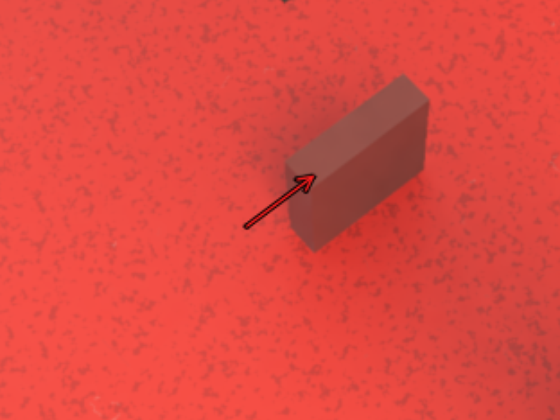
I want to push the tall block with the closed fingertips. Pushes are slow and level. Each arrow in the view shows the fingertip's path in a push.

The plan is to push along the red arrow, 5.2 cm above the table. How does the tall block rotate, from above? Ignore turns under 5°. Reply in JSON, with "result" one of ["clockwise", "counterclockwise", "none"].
{"result": "none"}
